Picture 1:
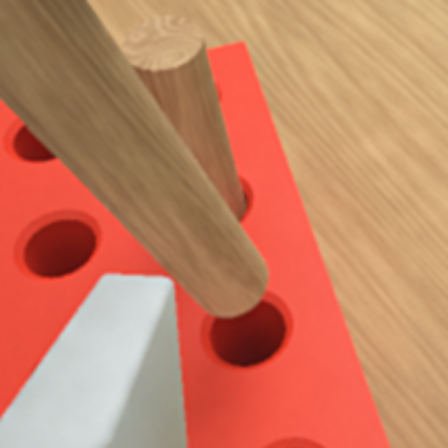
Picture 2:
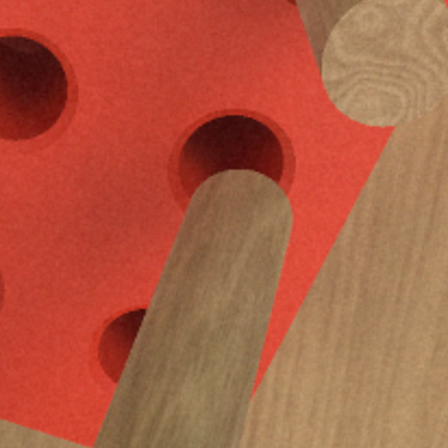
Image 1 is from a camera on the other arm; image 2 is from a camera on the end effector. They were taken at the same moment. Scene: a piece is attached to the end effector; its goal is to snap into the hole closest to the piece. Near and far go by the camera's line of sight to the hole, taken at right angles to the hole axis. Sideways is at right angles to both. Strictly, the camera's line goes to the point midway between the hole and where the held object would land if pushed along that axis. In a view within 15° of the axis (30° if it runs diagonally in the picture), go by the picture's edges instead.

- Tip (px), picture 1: (231, 280)
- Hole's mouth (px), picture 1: (246, 328)
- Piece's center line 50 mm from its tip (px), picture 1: (100, 120)
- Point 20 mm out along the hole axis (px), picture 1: (229, 274)
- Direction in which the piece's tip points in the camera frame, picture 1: [0.14, 0.48, 0.86]
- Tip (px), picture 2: (239, 218)
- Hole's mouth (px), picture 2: (231, 170)
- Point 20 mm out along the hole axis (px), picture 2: (240, 231)
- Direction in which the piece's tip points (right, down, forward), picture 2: [0.27, -0.57, 0.78]
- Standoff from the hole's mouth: 17.1 mm
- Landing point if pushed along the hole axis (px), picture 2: (231, 167)
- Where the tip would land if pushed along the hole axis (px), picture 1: (245, 326)

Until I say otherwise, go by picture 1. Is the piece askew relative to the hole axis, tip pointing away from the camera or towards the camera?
Away

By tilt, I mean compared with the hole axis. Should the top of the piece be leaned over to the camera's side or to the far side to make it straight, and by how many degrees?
To the far side, 4 degrees.

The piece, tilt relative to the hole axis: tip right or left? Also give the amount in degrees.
Right, 10°

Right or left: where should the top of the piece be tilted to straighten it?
right
